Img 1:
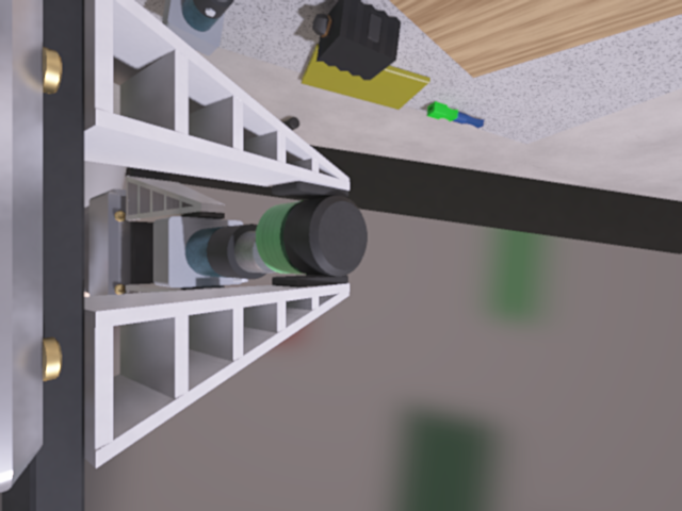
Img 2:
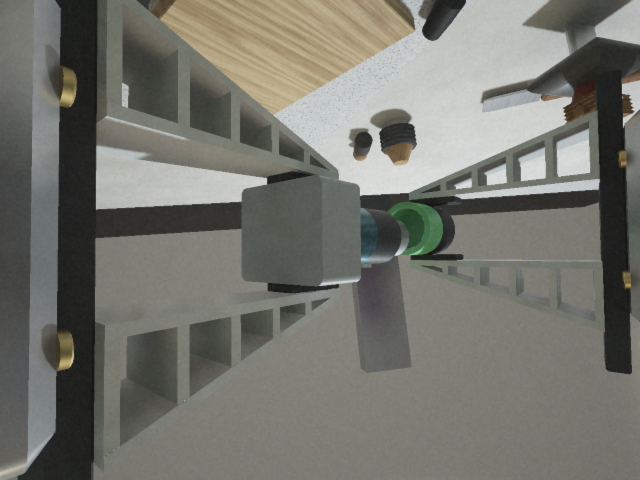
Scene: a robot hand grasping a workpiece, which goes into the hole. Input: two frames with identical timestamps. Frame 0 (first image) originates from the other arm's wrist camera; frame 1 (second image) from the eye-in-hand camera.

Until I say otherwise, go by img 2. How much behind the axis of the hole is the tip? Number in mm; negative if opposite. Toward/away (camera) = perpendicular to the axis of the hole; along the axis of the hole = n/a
0.1
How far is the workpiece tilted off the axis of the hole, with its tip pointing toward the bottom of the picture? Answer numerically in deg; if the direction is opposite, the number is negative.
0
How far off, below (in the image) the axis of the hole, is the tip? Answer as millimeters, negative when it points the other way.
3.6
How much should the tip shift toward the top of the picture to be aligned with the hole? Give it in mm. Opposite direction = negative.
3.6
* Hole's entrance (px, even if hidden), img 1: (285, 238)
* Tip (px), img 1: (271, 251)
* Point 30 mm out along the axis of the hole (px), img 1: (232, 241)
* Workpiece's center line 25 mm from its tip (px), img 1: (229, 251)
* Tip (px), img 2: (393, 237)
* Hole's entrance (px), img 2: (404, 228)
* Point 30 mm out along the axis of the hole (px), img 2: (357, 224)
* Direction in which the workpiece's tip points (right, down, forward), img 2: [0.66, 0.02, 0.75]
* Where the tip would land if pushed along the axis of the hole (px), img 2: (404, 238)
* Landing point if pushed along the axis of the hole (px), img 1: (286, 251)
